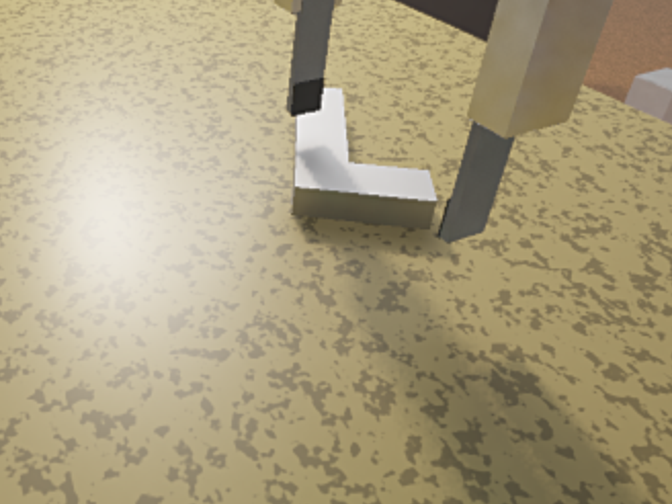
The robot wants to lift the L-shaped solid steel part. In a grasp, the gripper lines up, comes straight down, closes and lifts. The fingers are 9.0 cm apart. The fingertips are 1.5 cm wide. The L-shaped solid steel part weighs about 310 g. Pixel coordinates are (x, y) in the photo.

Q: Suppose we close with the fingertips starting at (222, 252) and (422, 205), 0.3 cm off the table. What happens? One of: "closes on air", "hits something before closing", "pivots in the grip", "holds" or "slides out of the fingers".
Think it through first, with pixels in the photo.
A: Way in: a finger hits the L-shaped solid steel part at (432, 185).
Answer: hits something before closing
